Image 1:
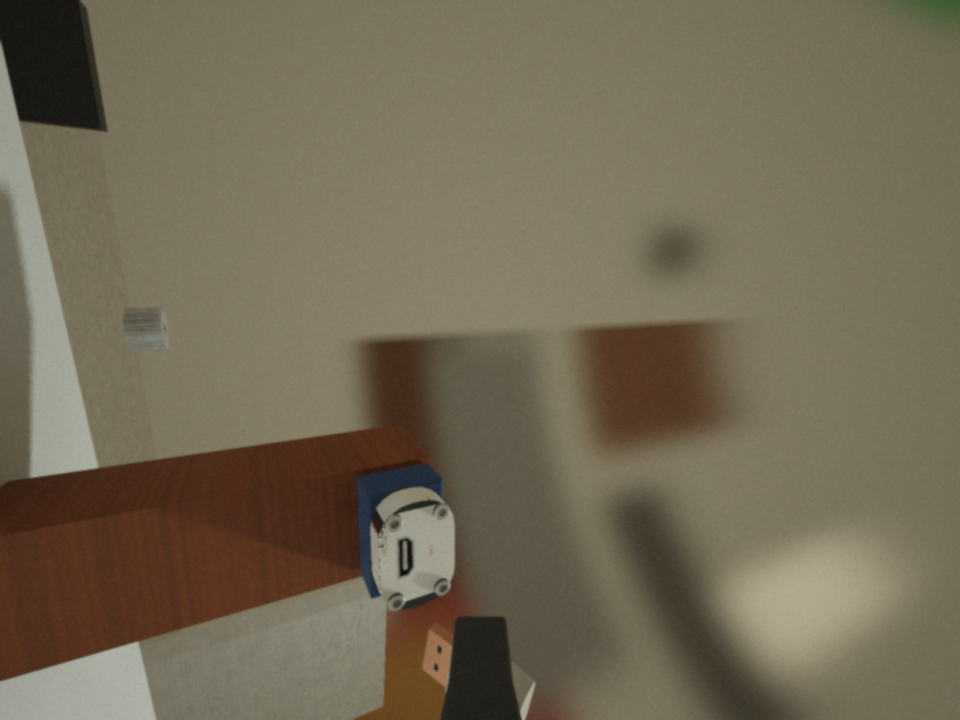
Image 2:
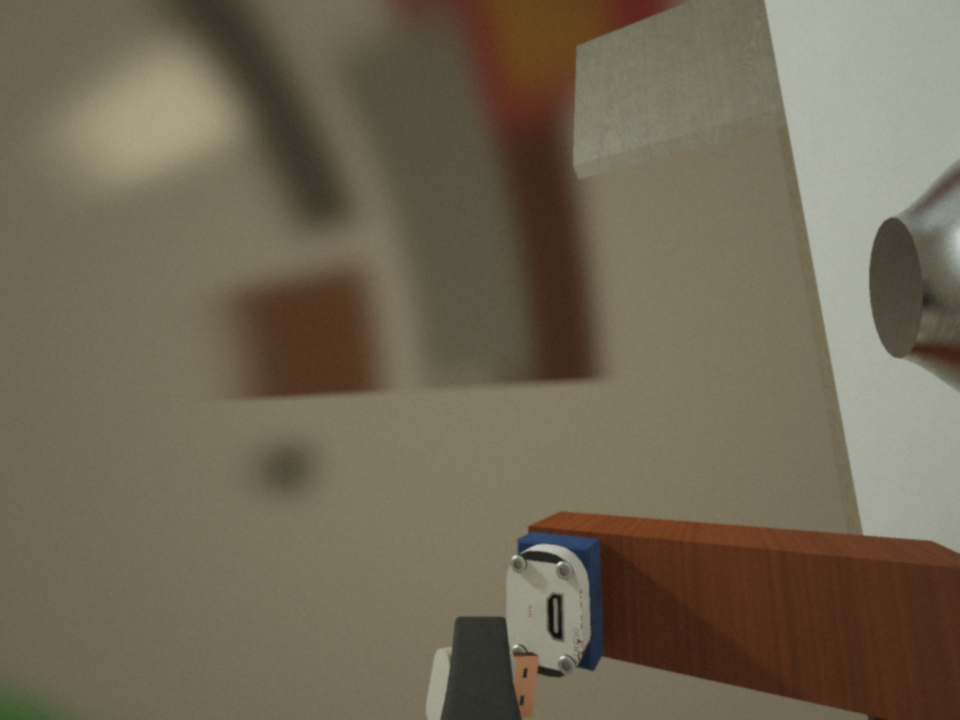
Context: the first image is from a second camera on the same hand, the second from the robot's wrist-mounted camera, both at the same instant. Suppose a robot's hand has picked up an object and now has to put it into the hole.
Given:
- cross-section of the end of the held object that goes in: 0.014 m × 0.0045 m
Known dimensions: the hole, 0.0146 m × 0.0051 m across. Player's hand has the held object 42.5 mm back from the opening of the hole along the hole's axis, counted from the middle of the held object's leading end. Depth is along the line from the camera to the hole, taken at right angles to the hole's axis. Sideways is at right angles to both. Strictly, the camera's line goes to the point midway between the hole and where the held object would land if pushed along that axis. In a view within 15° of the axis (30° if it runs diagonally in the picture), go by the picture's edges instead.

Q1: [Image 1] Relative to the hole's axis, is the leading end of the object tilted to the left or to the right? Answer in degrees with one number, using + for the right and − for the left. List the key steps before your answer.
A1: Leading end at x=430, y=643
20 mm back along its center line: x=493, y=689
If it were straight, that would be at x=461, y=704
The difference has a component of 36.2 px to the right
At about 4.54 px/mm, that's 36.2 / 4.54 = 8.0 mm
Its rear end leans asin(8.0 / 20) = 24° that way, so its leading end points to the left
Answer: -24
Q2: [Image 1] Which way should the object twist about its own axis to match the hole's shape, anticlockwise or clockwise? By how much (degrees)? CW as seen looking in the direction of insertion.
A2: anticlockwise, 2 degrees
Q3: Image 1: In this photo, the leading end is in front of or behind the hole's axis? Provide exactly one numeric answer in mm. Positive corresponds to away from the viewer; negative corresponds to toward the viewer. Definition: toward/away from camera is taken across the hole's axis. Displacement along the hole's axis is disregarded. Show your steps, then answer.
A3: Image 1: leading end at x=430, y=643, hole at x=405, y=556
Image 2: leading end at x=531, y=682, hole at x=555, y=616
Let g be the gap along the axis, d the offset away from image 1's camera, and s the offset to the right in image 1
s ≈ -5.7 mm
In image 1 it looks 22.0 mm out along the axis: 0.6 g + 0.8 d + 0.02 s = 22.0
In image 2 it looks 16.0 mm out along the axis: 0.44 g - 0.39 d + 0.81 s = 16.0
Solving: g = 42.9 mm, d = -4.5 mm
Answer: -4.5
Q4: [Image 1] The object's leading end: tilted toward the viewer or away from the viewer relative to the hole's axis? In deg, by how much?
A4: toward, 25 degrees
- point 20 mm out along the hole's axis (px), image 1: x=425, y=590
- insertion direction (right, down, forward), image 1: [-0.46, -0.16, 0.87]
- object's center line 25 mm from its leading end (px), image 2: x=450, y=686
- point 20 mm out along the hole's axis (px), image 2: x=535, y=637
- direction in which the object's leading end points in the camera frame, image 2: [0.84, 0.29, 0.46]
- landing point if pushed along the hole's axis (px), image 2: x=574, y=625
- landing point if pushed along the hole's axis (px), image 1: x=386, y=557
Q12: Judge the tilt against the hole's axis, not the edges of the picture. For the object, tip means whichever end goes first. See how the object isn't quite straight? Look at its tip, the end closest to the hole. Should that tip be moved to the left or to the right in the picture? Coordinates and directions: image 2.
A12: Left
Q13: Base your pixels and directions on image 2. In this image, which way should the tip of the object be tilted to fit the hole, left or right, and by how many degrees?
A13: Left, 31 degrees
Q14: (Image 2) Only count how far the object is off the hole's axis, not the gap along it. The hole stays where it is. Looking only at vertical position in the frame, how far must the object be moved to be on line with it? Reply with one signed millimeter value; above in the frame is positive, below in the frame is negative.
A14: +1.9 mm
